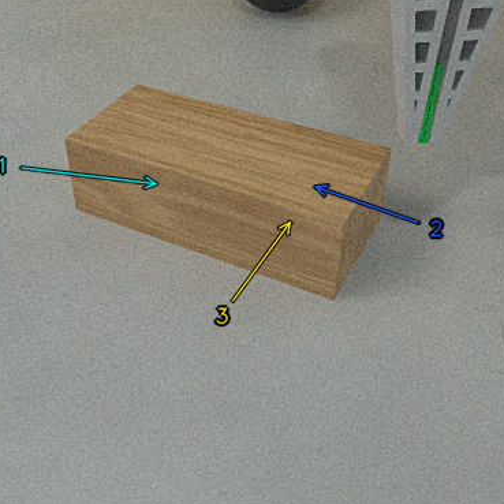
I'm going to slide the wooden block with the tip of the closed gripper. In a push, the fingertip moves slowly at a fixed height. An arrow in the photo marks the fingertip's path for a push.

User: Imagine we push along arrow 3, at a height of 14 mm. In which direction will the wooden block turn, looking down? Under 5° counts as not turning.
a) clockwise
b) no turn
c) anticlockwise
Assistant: c
